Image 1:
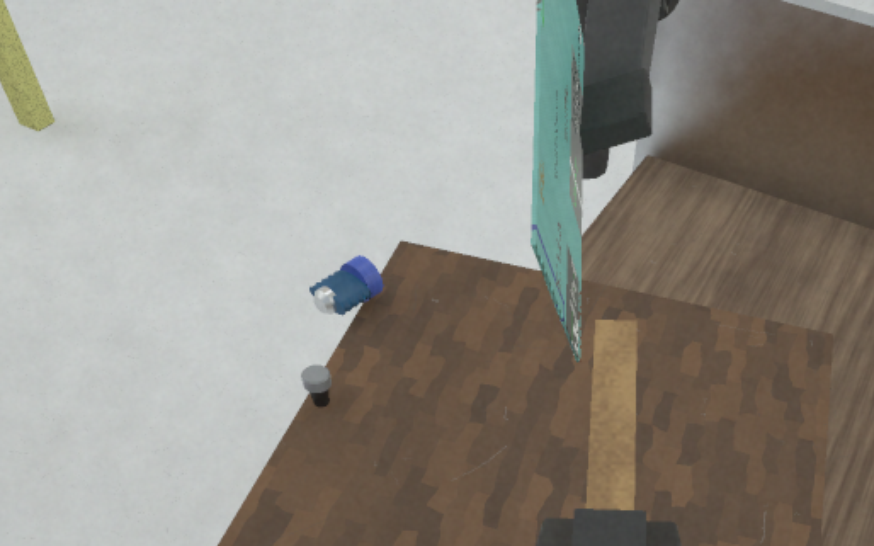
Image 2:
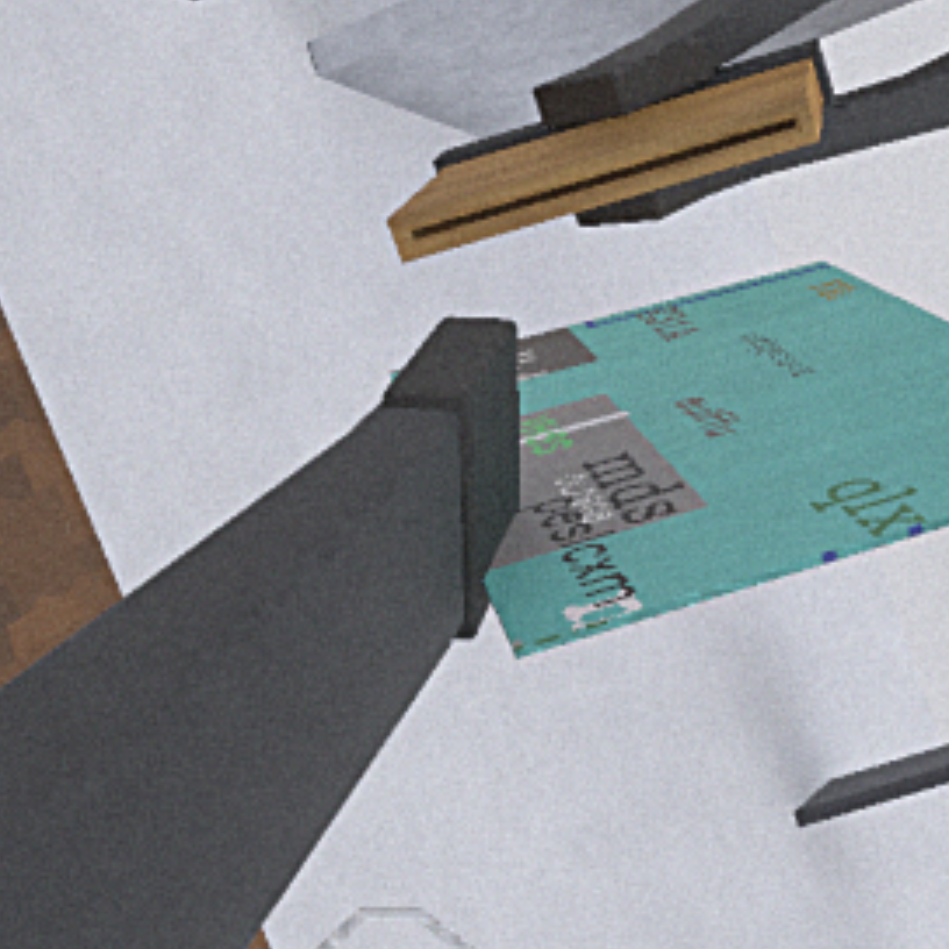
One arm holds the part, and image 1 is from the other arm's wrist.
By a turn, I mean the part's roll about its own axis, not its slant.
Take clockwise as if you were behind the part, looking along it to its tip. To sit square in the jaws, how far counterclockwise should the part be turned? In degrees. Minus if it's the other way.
-13
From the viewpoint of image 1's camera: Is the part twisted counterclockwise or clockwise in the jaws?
clockwise
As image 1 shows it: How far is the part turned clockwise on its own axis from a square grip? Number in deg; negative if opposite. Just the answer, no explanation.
13
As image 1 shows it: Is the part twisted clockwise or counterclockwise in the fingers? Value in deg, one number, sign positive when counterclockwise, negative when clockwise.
-13
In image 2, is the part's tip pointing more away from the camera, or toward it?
away
